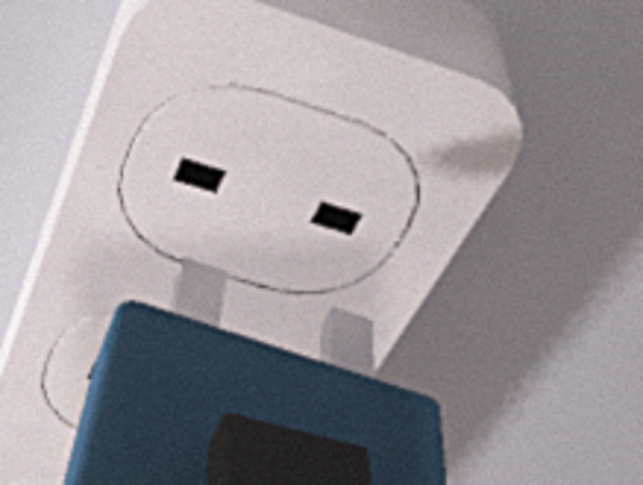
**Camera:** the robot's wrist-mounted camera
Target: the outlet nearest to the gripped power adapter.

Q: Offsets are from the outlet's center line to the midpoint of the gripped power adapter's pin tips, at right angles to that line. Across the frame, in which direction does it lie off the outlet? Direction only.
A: right
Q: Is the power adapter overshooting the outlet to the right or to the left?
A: right
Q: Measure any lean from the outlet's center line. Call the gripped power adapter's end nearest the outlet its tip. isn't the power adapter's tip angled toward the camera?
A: no
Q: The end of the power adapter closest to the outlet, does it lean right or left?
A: It leans right.
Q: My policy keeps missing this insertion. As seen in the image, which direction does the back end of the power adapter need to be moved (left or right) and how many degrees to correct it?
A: Right, 2 degrees
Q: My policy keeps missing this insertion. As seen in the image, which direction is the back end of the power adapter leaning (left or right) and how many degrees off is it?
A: Left, 2 degrees
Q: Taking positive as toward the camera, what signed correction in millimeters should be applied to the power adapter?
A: +4.3 mm
